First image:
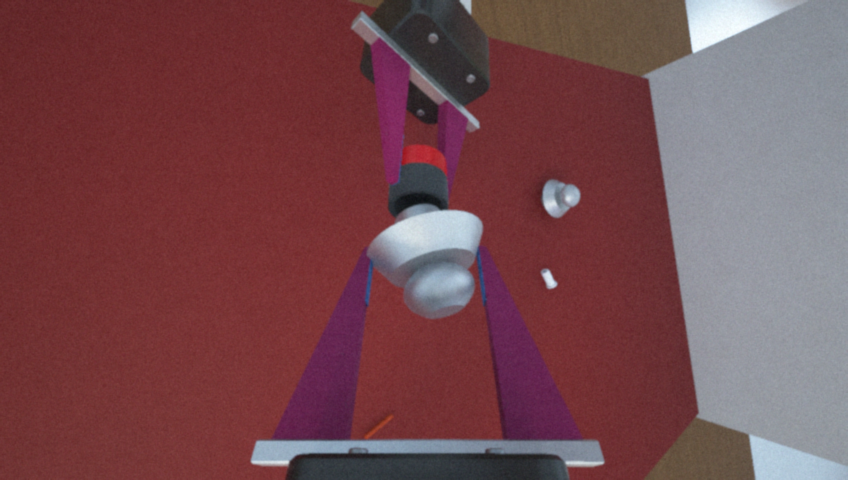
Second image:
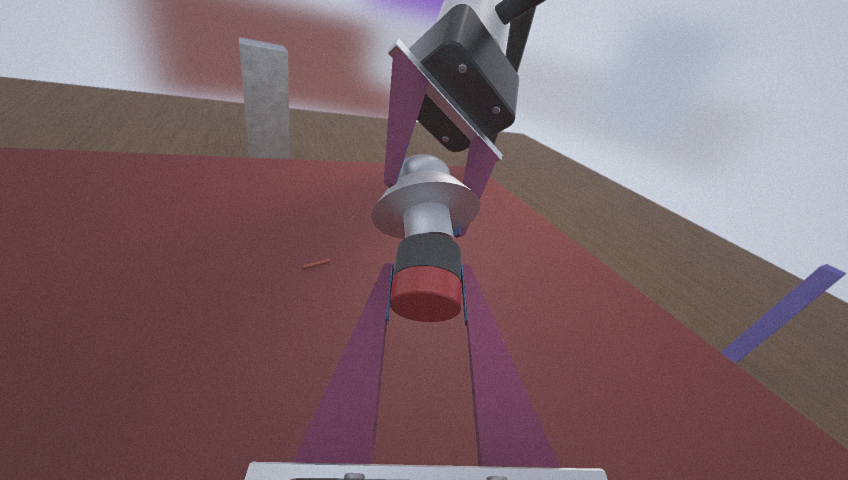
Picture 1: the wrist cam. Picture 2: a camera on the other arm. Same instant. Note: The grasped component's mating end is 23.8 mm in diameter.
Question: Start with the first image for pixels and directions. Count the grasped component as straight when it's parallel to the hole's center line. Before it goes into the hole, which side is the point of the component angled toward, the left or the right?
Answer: It's angled toward the left.
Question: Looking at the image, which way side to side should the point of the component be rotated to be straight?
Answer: Right
